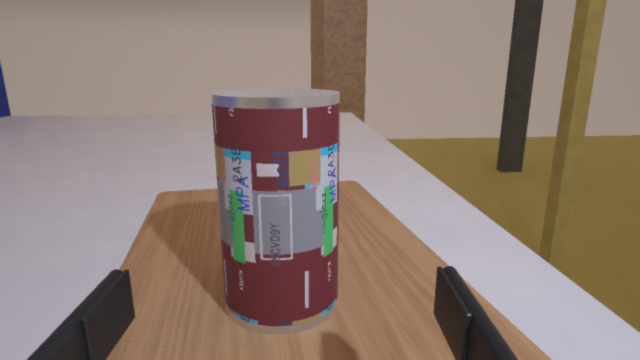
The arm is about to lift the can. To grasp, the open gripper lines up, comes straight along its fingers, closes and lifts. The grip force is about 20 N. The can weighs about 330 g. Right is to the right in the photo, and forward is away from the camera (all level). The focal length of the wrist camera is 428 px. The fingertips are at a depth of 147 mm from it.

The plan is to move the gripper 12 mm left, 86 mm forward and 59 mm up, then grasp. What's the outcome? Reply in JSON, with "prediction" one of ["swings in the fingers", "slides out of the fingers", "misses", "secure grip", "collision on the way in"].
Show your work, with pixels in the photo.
Open fingertips: [166, 97] and [374, 97]
Their height above the table: 120 mm
Way in: clear.
The fingers overlap it by 24 mm from their tips.
Width at the pads: 62 mm
Once gripped, the pads press on it about 15° from head-on.
Weight: about 330 g
Center of mass: [279, 203]
The pads can hold that.
Answer: {"prediction": "secure grip"}
